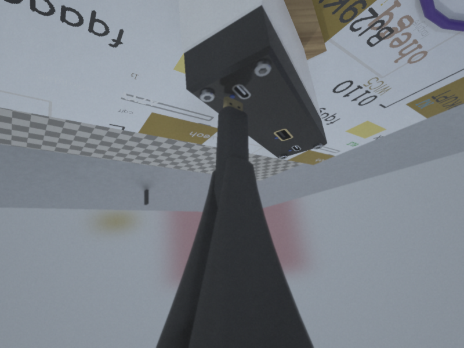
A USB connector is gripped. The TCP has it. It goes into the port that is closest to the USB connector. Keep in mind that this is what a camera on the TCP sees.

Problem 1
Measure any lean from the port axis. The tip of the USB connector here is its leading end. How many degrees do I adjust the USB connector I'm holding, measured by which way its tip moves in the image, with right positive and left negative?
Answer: -6°
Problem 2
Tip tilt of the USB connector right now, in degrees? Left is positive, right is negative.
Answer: -6°
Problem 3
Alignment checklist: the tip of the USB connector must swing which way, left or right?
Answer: left
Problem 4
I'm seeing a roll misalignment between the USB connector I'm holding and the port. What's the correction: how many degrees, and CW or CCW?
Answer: 28° CW
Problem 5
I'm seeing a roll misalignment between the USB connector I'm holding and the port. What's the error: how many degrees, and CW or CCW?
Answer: 28° CCW
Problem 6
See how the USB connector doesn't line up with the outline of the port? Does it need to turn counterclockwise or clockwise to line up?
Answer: clockwise
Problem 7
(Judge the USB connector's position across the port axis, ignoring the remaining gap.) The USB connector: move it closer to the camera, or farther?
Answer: Closer
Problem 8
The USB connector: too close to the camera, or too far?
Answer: Too far
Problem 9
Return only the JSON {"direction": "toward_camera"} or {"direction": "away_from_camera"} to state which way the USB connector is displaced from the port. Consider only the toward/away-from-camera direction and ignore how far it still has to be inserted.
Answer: {"direction": "away_from_camera"}
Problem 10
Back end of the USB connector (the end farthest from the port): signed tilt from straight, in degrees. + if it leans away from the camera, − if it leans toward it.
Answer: -11°
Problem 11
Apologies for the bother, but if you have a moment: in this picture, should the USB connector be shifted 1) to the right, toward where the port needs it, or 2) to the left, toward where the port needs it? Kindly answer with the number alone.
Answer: 1
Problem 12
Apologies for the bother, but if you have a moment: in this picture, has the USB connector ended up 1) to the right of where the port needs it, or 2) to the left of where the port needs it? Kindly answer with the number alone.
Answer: 2
